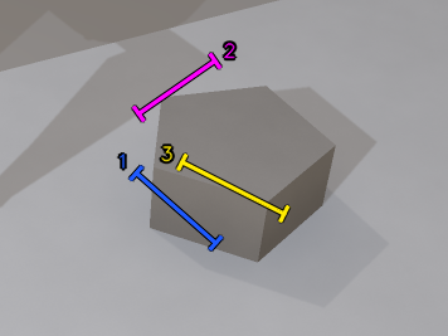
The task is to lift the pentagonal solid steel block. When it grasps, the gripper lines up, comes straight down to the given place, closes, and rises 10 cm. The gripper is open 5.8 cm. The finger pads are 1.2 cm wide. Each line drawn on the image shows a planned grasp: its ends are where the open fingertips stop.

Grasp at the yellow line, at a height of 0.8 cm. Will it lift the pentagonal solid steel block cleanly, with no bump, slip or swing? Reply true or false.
false
